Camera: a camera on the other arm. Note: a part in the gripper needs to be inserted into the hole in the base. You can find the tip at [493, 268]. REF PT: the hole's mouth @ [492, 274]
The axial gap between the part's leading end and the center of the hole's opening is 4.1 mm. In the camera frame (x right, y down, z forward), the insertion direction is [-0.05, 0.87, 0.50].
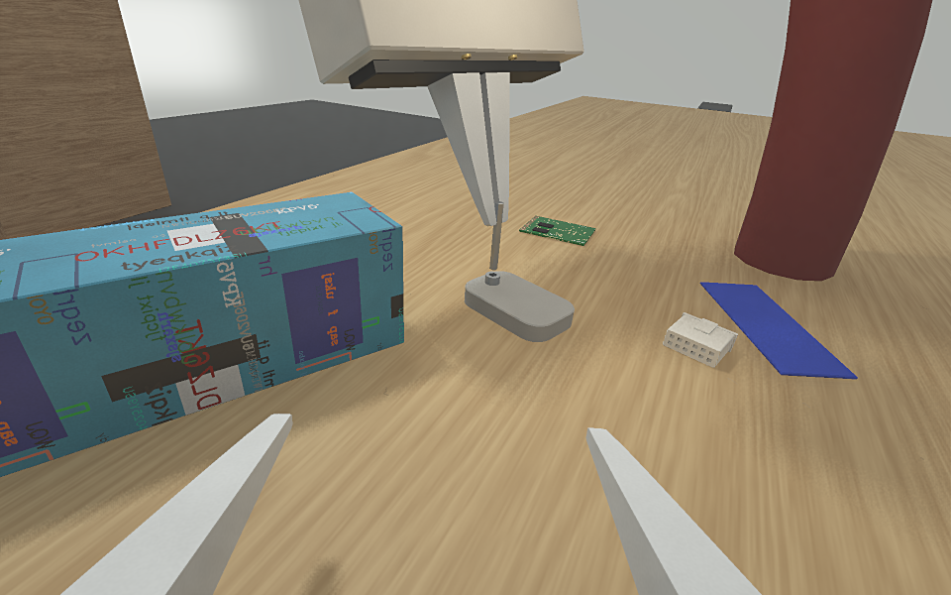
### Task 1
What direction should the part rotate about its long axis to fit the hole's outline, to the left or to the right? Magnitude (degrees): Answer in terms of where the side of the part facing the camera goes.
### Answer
Can't tell exactly from this view: somewhere between 15° left and 40° right. I'd look again from closer, or from another side.
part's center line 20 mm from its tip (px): [496, 238]
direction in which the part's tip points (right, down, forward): [-0.05, 0.87, 0.50]
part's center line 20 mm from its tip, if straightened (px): [496, 238]
